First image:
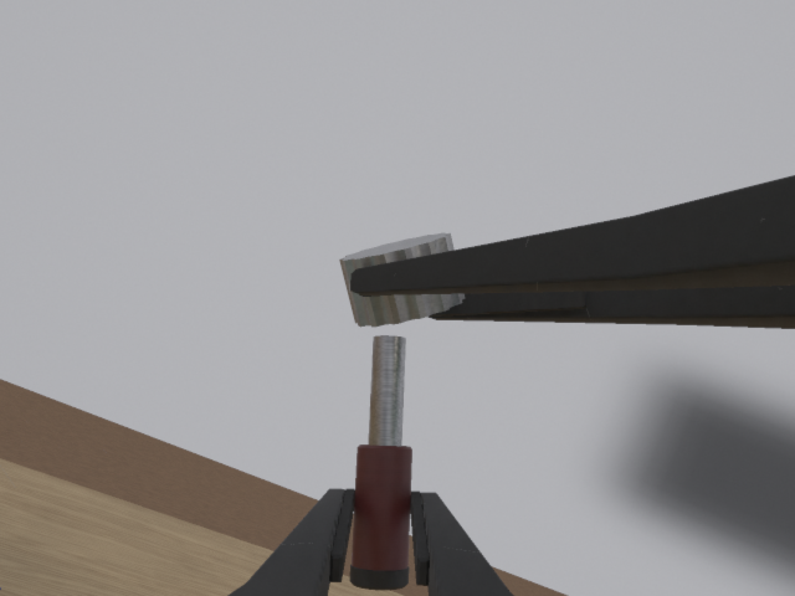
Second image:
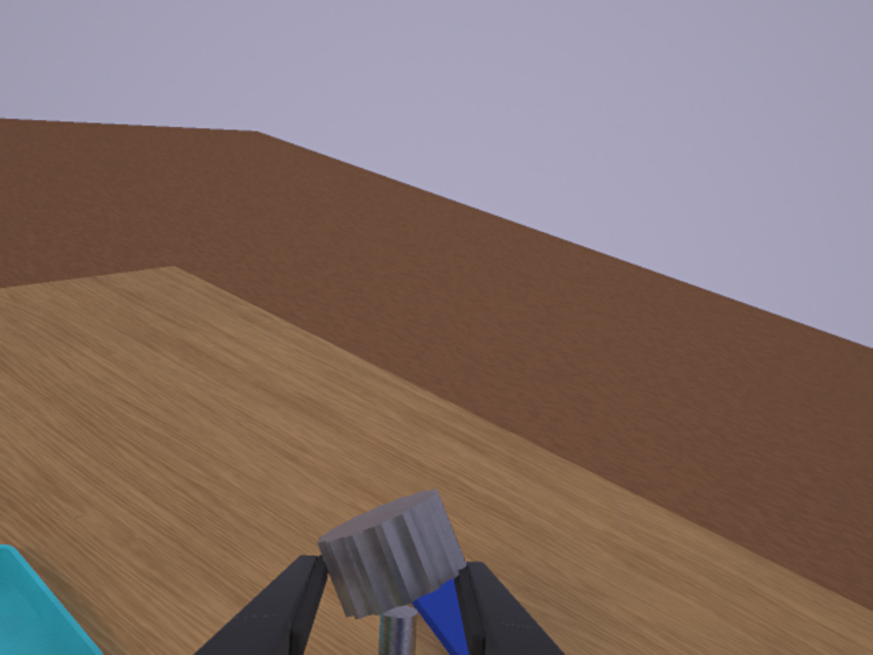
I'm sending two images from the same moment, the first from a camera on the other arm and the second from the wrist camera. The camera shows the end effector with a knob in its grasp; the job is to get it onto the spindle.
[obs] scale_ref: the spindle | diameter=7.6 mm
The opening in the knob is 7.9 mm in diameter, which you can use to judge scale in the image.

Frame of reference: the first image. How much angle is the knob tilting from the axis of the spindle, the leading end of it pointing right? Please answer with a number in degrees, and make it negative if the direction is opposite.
16
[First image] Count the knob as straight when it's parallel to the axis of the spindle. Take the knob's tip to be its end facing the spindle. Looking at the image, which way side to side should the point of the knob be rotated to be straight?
Left
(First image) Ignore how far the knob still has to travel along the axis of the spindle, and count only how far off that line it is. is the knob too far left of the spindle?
no
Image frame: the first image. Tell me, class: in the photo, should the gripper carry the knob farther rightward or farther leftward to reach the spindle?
It should carry it farther leftward.
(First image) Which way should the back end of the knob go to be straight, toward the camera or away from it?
Away from the camera, by 20°.
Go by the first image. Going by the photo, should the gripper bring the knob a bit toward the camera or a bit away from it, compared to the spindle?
A bit away from the camera, 1.3 mm.
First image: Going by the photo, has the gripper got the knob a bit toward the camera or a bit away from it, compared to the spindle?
A bit toward the camera, 1.3 mm.
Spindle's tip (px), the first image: (389, 337)
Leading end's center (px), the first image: (410, 310)
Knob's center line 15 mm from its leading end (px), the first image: (394, 246)
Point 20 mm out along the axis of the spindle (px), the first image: (393, 253)
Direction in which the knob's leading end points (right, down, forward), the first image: [0.23, 0.96, 0.17]
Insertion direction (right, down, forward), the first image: [-0.04, 0.98, -0.17]
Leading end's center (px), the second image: (406, 587)
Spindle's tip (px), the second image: (399, 611)
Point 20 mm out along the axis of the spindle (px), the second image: (404, 512)
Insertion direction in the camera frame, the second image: [-0.05, 1.00, 0.00]
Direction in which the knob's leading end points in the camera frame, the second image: [0.37, 0.93, -0.05]
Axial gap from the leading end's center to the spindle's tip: 0.0063 m
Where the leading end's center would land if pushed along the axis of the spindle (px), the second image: (404, 619)
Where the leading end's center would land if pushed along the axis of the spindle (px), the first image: (409, 337)
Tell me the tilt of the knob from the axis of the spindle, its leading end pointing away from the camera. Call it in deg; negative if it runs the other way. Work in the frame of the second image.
-4
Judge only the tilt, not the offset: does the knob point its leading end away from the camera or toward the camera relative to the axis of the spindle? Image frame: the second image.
Toward
